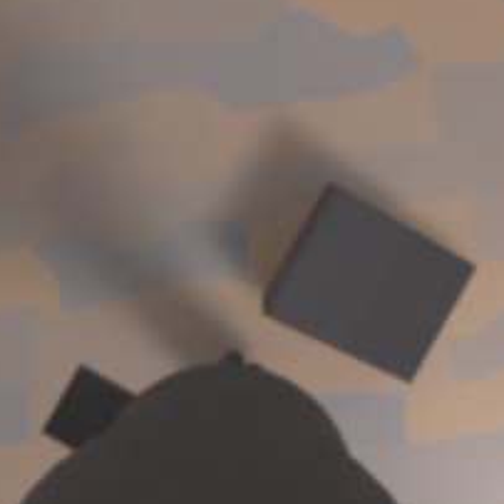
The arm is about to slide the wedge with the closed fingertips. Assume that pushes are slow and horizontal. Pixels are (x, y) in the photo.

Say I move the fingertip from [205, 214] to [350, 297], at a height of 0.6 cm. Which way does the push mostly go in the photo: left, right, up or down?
right

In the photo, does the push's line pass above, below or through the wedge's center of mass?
Below it

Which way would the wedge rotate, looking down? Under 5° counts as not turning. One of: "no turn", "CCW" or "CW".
CCW
